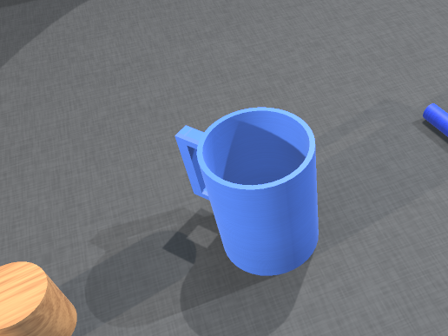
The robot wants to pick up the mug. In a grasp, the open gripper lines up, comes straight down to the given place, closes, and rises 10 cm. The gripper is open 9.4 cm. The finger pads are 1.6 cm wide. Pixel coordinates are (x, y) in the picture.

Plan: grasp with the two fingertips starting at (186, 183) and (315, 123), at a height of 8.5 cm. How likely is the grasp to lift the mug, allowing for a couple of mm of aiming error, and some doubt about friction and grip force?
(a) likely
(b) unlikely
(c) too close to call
a
